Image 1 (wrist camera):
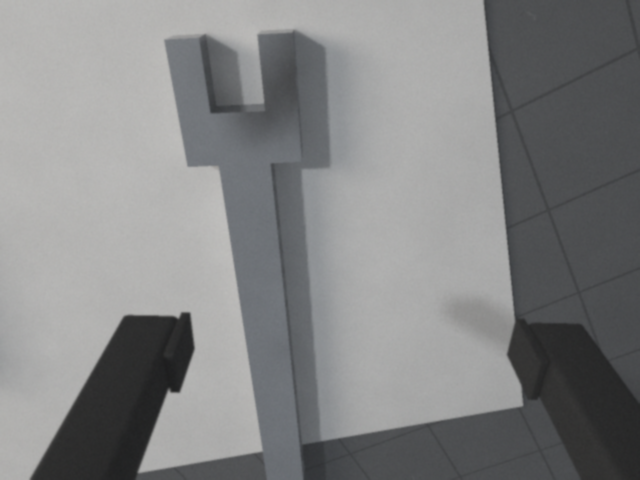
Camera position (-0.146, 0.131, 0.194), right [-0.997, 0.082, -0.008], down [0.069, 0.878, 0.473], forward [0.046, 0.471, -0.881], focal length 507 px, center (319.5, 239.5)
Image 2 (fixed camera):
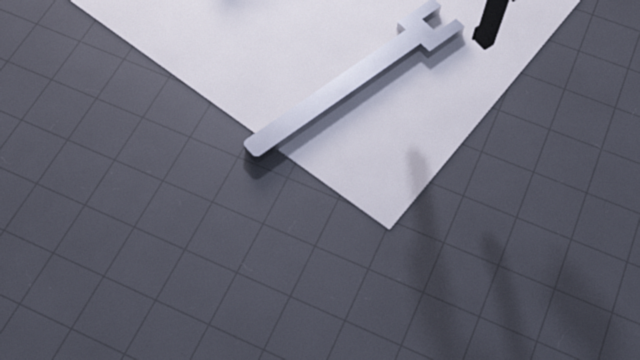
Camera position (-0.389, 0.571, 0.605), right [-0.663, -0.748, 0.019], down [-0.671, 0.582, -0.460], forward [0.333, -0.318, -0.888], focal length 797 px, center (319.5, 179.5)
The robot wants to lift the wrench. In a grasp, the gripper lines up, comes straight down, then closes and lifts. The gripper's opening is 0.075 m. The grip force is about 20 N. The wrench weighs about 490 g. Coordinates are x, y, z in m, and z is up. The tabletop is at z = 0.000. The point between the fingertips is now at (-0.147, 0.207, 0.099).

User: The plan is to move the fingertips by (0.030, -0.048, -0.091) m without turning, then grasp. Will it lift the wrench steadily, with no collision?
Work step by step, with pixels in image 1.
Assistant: Open fingertips: (140, 63) and (353, 67)
Their height above the table: 0.007 m
Way in: clear.
The fingers overlap it by 0.004 m from their tips.
Width at the pads: 0.043 m
Once gripped, the pads press on it head-on.
Weight: about 490 g
Center of mass: (263, 292), 0.097 m horizontally from the middle of where it's gripped
That's more twist than the pads can resist.
Answer: No.

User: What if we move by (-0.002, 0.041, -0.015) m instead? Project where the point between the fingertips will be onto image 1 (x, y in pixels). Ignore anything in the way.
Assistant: (363, 407)

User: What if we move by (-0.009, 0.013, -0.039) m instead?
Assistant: (377, 286)

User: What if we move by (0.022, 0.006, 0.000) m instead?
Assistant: (264, 356)

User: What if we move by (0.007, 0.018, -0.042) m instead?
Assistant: (325, 295)

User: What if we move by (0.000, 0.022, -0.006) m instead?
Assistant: (355, 386)
